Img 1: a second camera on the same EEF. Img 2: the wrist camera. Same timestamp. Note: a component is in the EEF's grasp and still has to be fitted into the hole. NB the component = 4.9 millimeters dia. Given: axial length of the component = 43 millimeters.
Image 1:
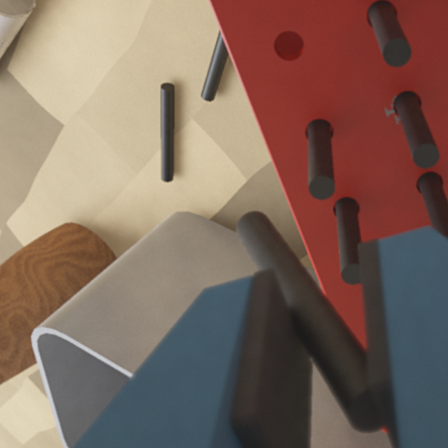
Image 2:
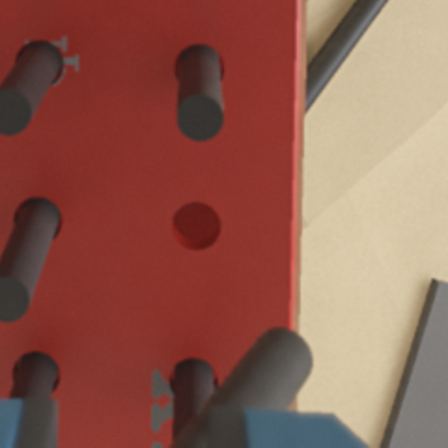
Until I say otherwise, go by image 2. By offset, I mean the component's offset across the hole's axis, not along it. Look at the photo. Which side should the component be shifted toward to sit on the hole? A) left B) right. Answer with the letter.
A

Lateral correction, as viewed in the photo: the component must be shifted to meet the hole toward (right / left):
Left

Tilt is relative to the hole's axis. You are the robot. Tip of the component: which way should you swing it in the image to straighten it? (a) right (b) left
b

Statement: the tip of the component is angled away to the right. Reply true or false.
true

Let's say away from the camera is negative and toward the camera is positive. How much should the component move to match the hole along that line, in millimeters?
-7.1 mm

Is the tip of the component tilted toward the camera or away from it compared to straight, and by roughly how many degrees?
Away from the camera, 2°
